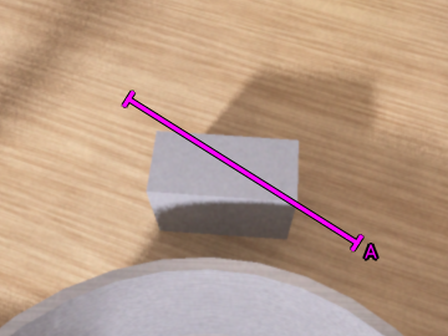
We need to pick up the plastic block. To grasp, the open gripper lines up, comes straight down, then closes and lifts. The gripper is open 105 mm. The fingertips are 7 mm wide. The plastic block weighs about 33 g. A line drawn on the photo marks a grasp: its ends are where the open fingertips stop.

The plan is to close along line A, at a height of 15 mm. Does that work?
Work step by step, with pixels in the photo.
Open fingertips: (128, 99) and (357, 242)
Way in: clear.
The fingers overlap it by 17 mm from their tips.
They meet a corner or a slope.
That's too steep for friction to hold.
Answer: No
